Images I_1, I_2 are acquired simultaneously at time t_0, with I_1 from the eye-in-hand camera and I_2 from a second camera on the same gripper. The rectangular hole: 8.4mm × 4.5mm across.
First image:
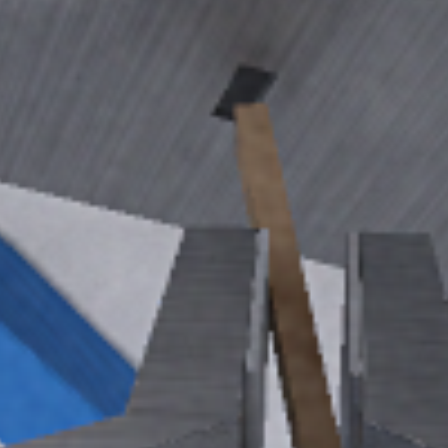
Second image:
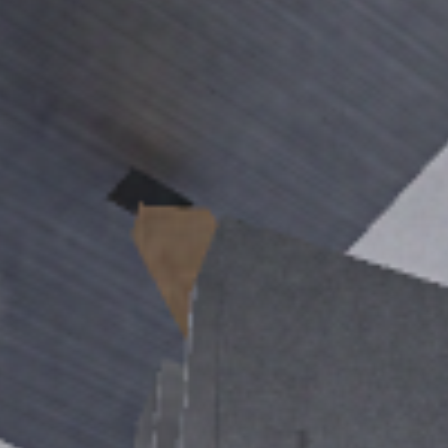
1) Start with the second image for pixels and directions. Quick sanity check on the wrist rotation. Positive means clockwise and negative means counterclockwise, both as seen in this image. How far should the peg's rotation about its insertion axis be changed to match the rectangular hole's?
24°

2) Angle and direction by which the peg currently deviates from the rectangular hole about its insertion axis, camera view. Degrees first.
24° counterclockwise

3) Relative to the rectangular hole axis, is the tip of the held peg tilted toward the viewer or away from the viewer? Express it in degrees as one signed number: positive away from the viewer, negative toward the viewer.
3

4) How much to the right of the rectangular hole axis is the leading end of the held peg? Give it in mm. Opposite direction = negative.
1.1

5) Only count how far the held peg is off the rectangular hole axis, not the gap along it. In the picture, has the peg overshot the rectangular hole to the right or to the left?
It has overshot to the right.
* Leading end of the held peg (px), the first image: (250, 127)
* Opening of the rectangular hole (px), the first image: (244, 95)
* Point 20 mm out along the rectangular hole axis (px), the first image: (252, 231)
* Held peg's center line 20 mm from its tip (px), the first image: (280, 273)
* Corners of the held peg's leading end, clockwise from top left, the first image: (234, 106), (266, 102), (266, 148), (235, 151)
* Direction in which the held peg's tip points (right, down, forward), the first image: [-0.20, -0.81, 0.56]
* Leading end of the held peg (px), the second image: (170, 222)
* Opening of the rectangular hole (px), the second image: (150, 200)
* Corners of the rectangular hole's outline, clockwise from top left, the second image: (133, 166), (194, 202), (166, 233), (105, 198)
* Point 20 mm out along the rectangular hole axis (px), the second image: (201, 341)
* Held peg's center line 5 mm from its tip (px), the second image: (186, 251)
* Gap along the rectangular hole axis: 4.2 mm
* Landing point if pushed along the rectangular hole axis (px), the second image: (160, 197)
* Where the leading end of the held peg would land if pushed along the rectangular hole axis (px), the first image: (248, 101)
